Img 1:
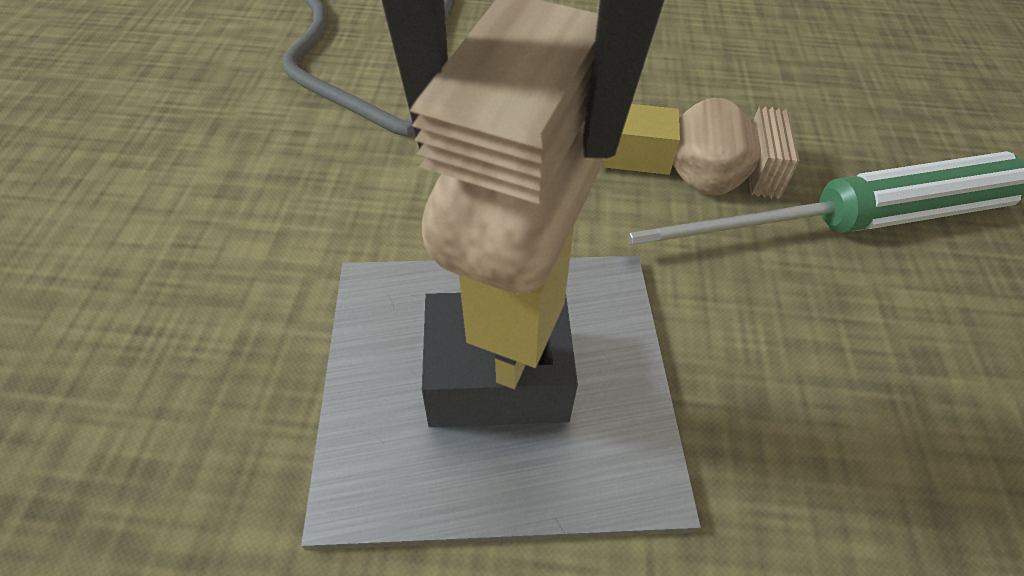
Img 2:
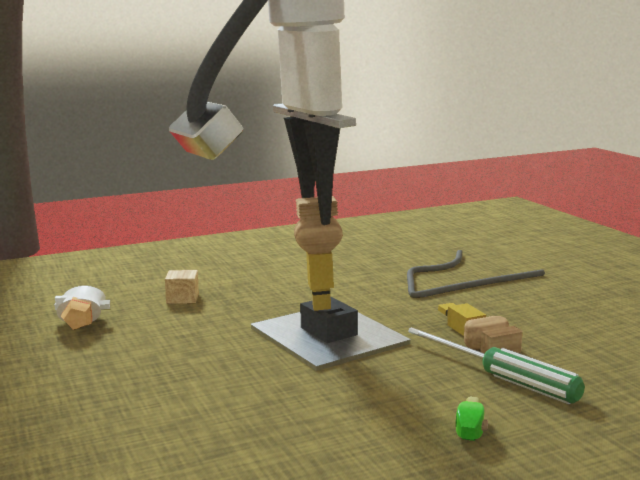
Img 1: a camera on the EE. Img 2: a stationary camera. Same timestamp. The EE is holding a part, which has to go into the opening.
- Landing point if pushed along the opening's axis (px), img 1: (515, 367)
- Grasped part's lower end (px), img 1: (516, 364)
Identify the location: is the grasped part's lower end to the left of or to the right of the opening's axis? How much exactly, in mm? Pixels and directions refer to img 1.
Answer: Left, 5.5 mm
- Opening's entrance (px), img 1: (539, 340)
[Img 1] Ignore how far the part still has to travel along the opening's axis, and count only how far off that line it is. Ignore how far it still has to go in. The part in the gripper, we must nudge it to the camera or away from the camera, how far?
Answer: Away from the camera, 9.0 mm.
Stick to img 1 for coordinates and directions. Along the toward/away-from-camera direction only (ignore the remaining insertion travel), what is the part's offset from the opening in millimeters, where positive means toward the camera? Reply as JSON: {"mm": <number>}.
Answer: {"mm": 9.0}
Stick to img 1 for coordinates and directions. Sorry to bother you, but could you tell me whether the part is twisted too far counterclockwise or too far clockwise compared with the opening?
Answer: Clockwise
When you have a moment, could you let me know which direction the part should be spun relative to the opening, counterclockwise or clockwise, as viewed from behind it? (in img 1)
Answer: Counterclockwise
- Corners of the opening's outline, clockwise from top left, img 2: (324, 311), (340, 308), (345, 310), (329, 314)
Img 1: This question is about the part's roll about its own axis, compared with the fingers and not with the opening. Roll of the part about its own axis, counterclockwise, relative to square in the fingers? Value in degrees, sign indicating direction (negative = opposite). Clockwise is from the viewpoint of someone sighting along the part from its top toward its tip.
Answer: -21
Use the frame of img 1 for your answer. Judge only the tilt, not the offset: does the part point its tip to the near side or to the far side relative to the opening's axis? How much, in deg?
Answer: Far side, 2°
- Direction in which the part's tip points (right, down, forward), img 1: [0.00, 0.58, 0.82]
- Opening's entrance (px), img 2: (334, 311)
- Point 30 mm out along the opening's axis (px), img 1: (546, 269)
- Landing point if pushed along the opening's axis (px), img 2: (322, 310)
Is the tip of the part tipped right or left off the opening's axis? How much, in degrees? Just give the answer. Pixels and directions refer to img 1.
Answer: Right, 1°
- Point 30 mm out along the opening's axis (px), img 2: (335, 276)
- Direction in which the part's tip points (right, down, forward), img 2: [0.05, 0.96, 0.29]
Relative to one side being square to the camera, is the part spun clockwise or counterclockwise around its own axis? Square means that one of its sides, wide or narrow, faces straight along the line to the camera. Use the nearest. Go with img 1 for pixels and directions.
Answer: Clockwise
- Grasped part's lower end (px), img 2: (322, 308)
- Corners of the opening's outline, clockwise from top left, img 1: (525, 316), (548, 316), (553, 364), (529, 365)
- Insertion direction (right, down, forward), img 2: [0.00, 0.96, 0.29]
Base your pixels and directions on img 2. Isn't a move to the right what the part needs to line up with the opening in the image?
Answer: Yes
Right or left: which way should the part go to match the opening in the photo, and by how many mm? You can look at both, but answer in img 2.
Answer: Right, 10.5 mm
